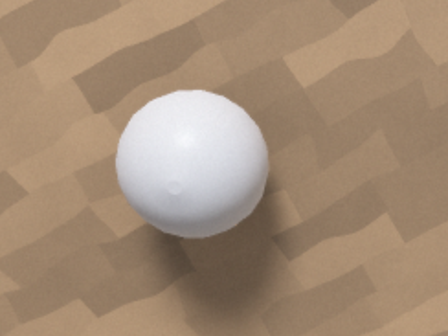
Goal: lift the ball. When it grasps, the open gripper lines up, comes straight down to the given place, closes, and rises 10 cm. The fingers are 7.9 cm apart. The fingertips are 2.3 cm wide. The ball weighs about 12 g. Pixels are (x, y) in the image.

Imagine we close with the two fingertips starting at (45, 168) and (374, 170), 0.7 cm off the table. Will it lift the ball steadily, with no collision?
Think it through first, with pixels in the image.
Way in: clear.
The fingers overlap it by 2.7 cm from their tips.
Width at the pads: 3.3 cm
Once gripped, the pads press on it head-on.
Weight: about 12 g
Center of mass: (194, 164), 0.5 cm horizontally from the middle of where it's gripped
The pads can hold that.
Answer: Yes.
